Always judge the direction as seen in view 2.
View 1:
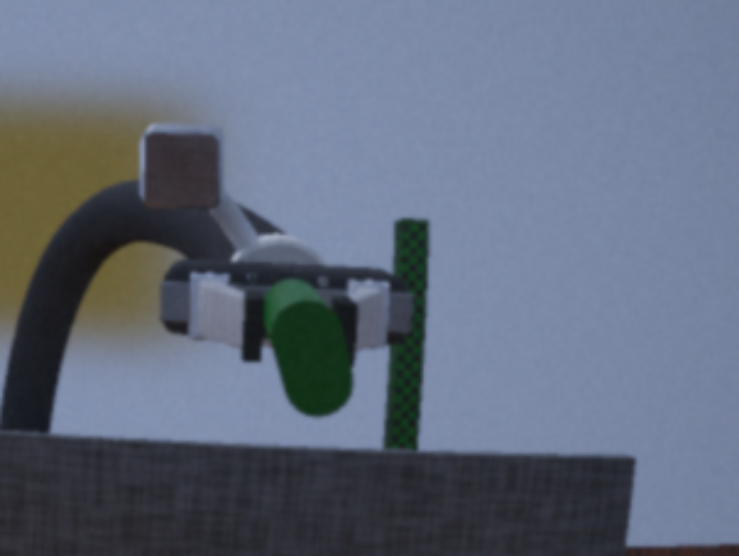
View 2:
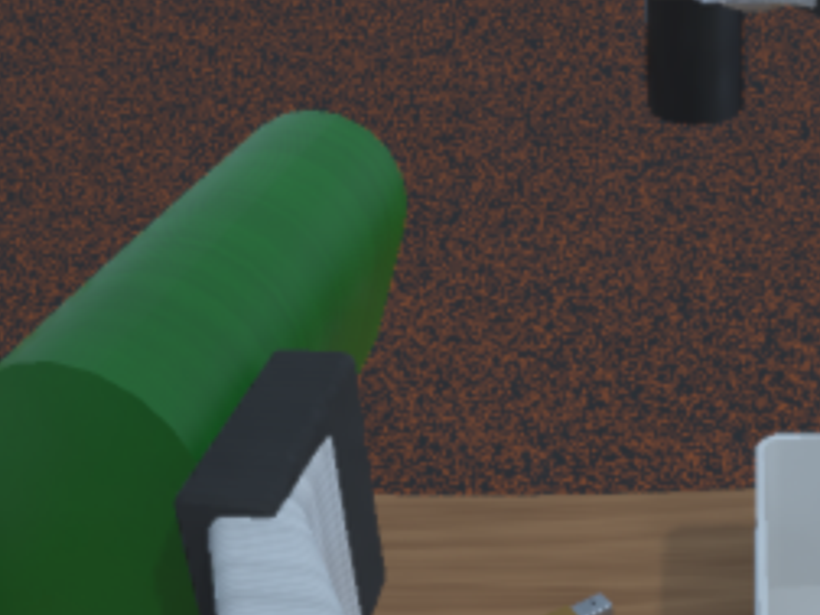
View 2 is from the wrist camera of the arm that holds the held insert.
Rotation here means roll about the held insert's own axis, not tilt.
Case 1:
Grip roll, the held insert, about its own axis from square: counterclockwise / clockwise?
clockwise
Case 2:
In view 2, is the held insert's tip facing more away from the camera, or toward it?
away
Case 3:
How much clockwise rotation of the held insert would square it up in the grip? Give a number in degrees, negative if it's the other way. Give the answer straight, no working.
-18
